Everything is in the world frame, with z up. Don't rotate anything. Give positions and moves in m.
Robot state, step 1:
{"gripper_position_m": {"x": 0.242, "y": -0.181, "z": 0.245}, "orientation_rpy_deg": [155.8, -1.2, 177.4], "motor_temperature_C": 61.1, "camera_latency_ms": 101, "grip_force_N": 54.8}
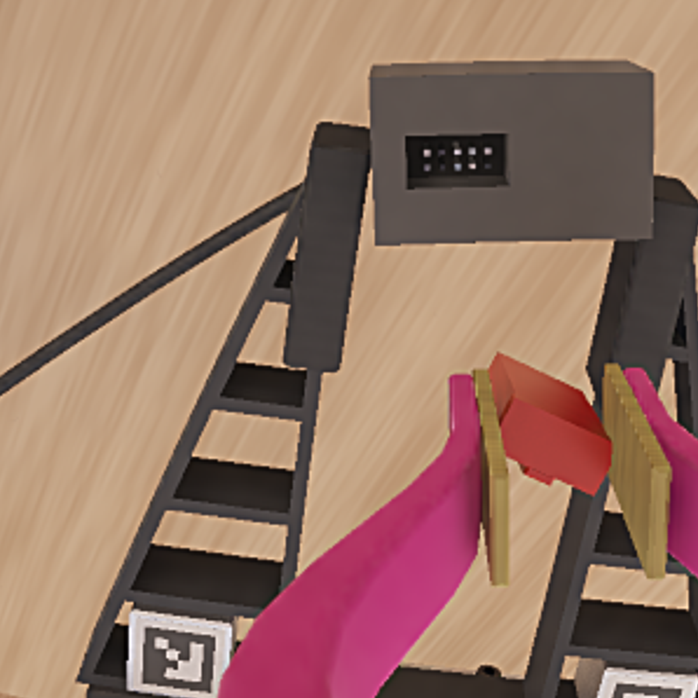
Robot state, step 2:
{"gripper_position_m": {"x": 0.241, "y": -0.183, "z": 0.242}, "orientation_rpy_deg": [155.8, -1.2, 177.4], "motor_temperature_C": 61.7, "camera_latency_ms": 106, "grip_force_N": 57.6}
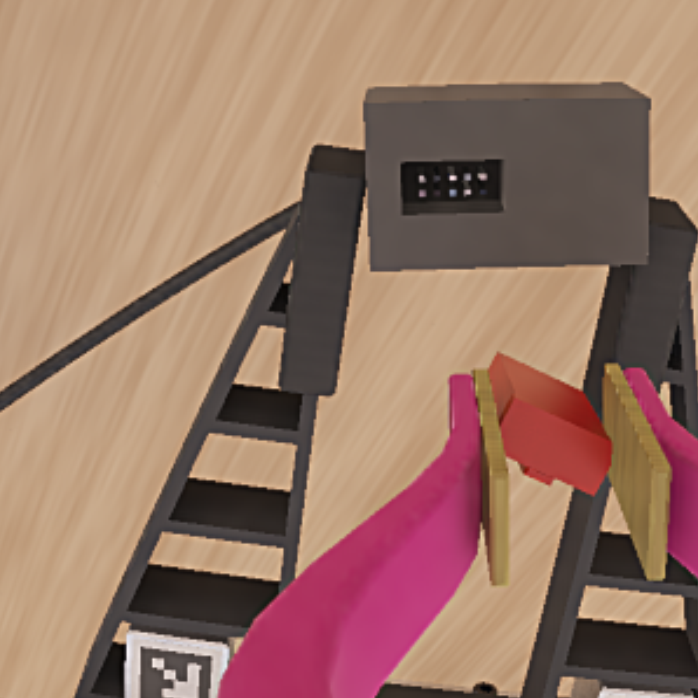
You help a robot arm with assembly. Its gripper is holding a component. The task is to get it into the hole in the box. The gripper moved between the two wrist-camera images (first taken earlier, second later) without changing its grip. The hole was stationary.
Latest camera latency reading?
106 ms
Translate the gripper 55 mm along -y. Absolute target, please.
{"x": 0.241, "y": -0.238, "z": 0.242}
